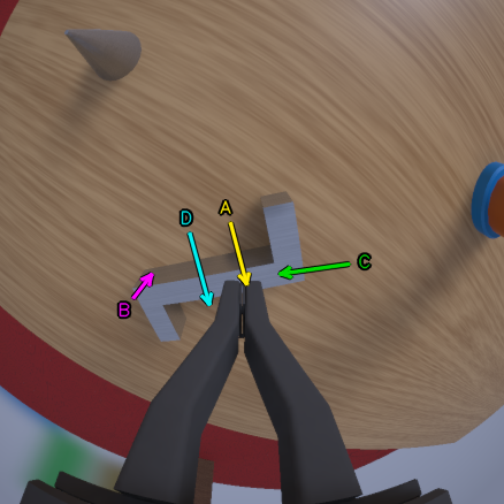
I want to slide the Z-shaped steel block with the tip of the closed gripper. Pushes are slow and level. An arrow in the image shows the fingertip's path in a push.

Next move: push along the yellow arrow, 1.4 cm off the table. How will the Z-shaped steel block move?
It slides, and turns clockwise by about 25° (seen from above).
